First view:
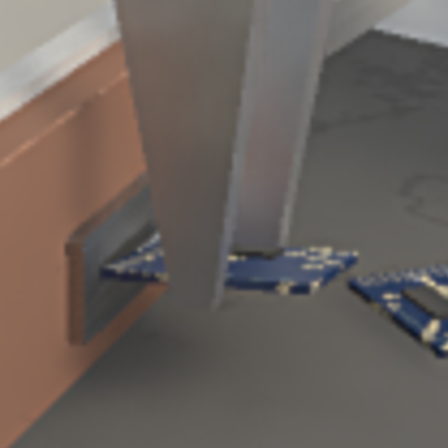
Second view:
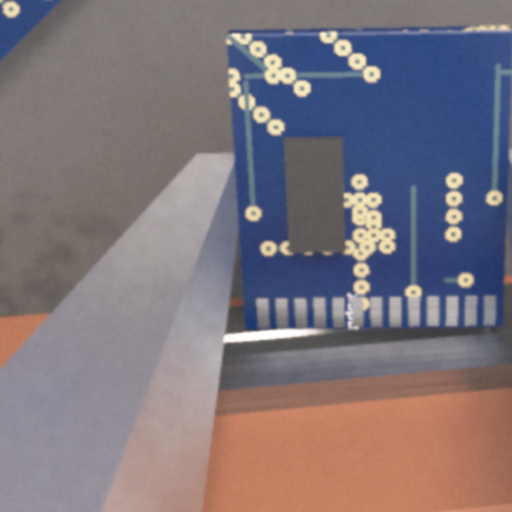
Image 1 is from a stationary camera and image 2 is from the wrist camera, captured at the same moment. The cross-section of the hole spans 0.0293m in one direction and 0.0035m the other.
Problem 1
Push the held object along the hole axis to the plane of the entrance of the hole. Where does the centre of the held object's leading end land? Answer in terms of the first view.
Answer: (129, 258)

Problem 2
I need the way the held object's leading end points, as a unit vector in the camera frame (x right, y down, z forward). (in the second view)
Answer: [0.02, 0.91, 0.41]

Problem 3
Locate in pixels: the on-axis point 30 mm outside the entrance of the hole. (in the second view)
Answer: (352, 64)

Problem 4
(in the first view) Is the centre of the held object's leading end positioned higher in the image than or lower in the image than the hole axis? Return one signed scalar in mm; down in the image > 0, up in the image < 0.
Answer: +2

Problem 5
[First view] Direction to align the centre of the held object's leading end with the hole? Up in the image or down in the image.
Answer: up

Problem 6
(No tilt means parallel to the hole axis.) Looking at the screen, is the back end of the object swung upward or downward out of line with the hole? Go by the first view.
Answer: upward

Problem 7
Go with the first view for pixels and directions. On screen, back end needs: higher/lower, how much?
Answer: Lower, 3°

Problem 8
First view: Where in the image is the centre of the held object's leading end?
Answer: (131, 258)

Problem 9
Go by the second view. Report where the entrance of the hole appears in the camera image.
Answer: (354, 334)

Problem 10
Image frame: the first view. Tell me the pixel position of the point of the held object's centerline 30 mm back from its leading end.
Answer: (314, 271)

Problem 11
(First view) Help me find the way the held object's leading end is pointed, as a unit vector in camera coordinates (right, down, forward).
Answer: [-0.94, -0.02, 0.35]

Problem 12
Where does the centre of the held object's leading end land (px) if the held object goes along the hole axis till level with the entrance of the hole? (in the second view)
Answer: (373, 328)

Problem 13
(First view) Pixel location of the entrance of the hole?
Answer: (134, 247)

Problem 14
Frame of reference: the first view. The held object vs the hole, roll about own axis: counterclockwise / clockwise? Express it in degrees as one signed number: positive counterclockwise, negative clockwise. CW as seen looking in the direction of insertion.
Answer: -9

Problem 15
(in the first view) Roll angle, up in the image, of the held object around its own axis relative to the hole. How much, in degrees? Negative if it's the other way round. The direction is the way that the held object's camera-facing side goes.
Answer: +9

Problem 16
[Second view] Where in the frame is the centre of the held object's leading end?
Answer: (373, 325)

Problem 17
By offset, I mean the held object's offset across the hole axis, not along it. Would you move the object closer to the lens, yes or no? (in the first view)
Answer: No

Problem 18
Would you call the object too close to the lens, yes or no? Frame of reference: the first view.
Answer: Yes

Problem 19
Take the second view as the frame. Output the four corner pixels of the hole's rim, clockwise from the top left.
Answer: (215, 338), (484, 315), (492, 330), (217, 355)

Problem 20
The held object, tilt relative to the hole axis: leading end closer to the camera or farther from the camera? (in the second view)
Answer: farther
